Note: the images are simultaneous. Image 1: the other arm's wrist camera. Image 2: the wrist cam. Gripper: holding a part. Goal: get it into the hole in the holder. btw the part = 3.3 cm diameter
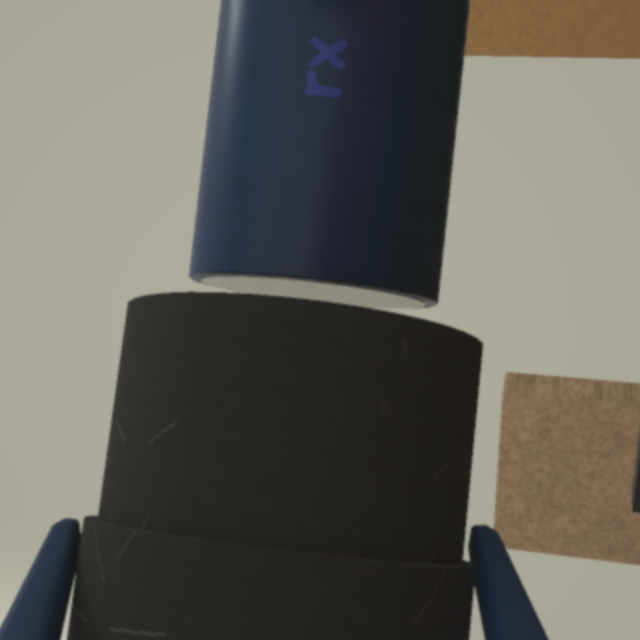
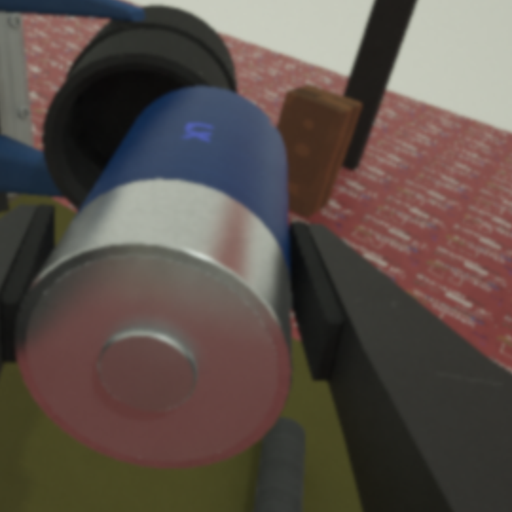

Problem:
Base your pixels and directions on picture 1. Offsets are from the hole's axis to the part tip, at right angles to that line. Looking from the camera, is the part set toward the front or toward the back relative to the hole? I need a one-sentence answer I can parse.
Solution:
It is set toward the back.
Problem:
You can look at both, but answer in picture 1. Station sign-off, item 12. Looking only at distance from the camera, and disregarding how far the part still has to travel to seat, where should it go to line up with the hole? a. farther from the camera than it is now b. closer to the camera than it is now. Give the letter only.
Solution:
b
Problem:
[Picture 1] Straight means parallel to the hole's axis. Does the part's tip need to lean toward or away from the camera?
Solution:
It needs to lean toward the camera.
